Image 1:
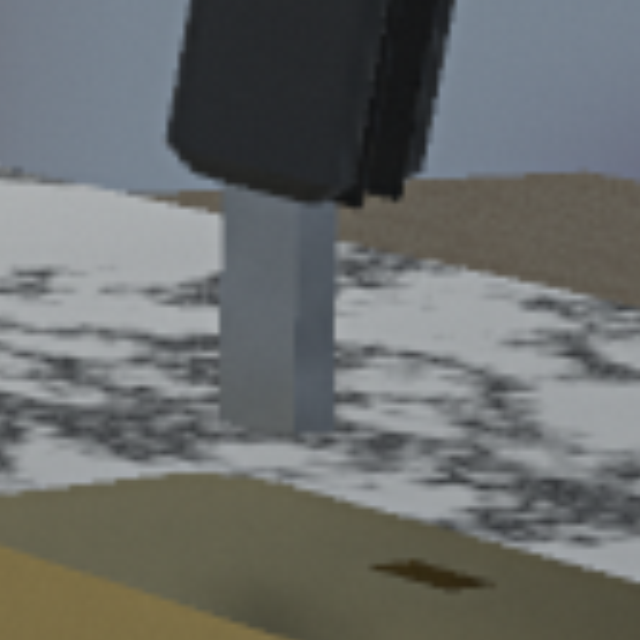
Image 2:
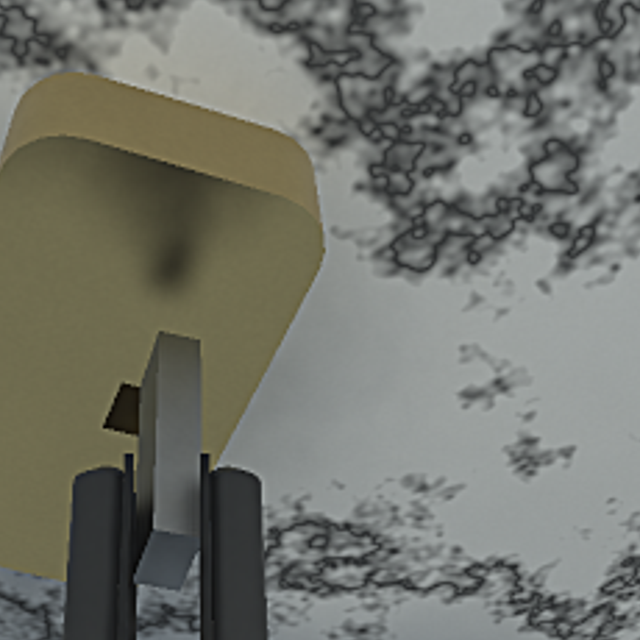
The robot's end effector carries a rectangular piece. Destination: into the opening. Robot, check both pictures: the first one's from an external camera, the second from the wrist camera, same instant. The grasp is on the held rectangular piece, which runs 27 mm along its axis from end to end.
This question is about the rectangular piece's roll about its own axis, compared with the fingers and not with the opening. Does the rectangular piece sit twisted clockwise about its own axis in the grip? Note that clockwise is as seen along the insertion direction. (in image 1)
Yes
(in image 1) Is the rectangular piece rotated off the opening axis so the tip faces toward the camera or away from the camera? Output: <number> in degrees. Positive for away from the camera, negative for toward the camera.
-1.6
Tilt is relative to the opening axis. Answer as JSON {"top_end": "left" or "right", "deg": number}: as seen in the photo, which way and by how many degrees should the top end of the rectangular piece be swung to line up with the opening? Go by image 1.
{"top_end": "right", "deg": 2.3}
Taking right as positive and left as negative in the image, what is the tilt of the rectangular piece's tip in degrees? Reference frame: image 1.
2.3°
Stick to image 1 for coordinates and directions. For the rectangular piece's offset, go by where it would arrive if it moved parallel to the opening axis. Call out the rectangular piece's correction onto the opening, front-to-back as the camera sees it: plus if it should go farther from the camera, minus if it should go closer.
-10.7 mm
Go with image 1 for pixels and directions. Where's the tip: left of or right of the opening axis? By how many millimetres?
Left, 11.7 mm
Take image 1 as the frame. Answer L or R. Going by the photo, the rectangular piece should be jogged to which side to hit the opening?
R
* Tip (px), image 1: (276, 427)
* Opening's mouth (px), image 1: (431, 575)
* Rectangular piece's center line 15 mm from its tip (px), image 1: (278, 232)
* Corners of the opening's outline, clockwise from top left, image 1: (366, 566), (413, 559), (497, 584), (449, 591)
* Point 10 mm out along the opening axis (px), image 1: (438, 440)
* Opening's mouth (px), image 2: (131, 410)
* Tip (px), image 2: (170, 362)
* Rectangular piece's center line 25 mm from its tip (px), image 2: (167, 540)
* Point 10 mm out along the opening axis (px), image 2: (127, 472)
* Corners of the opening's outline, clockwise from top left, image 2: (121, 382), (161, 392), (141, 437), (102, 427)
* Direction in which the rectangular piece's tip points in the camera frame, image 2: [0.00, -0.54, 0.84]
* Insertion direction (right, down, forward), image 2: [0.01, -0.58, 0.82]
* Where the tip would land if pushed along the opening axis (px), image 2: (171, 313)
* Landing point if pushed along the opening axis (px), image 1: (271, 529)
